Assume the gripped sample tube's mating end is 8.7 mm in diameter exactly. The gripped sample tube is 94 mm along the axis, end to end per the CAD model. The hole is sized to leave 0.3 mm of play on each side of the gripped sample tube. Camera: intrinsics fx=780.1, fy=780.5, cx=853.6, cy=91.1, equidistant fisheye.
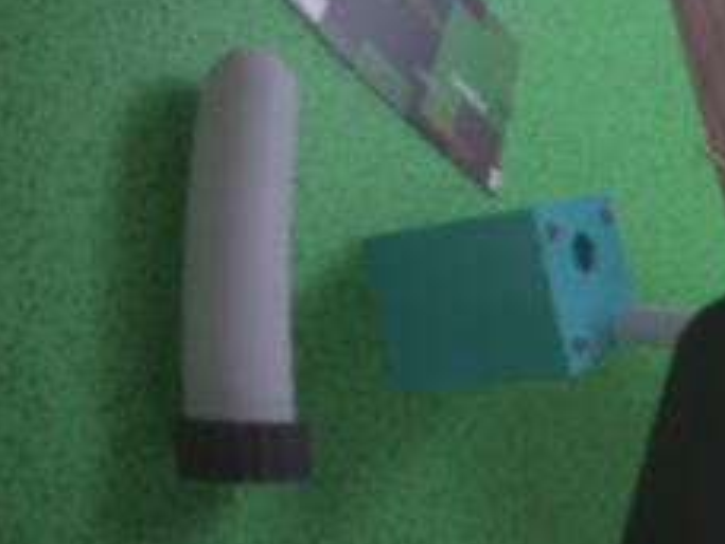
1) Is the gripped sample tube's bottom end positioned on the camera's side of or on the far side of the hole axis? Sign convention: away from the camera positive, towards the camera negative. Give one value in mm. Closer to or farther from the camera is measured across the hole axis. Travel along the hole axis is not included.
7.4
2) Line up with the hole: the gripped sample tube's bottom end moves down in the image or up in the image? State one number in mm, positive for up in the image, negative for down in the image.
15.8
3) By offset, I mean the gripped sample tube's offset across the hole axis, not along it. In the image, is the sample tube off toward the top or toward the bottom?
Bottom
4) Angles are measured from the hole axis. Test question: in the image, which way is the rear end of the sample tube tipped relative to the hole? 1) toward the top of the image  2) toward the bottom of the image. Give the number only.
2
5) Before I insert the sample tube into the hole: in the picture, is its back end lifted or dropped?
Dropped
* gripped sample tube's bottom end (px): (613, 323)
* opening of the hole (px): (584, 252)
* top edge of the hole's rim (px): (581, 231)
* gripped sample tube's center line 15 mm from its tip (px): (678, 329)
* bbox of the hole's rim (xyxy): [573, 231, 595, 274]
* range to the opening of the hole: 16.8 cm
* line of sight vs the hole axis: 62°
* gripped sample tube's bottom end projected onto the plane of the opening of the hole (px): (612, 323)
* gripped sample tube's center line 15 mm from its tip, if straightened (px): (675, 315)
